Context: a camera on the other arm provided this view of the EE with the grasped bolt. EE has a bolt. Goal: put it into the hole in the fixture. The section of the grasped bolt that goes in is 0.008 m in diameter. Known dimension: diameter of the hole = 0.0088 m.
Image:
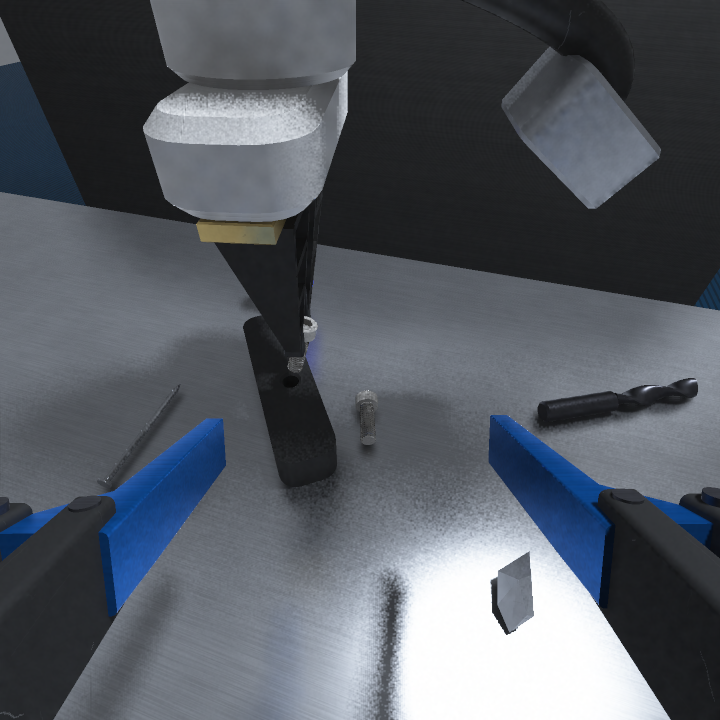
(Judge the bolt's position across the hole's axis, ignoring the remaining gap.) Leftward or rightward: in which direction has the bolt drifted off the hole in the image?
Rightward
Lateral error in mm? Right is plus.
3.3 mm
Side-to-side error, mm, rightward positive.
3.3 mm
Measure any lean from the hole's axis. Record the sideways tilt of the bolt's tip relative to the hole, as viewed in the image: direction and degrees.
Left, 15°
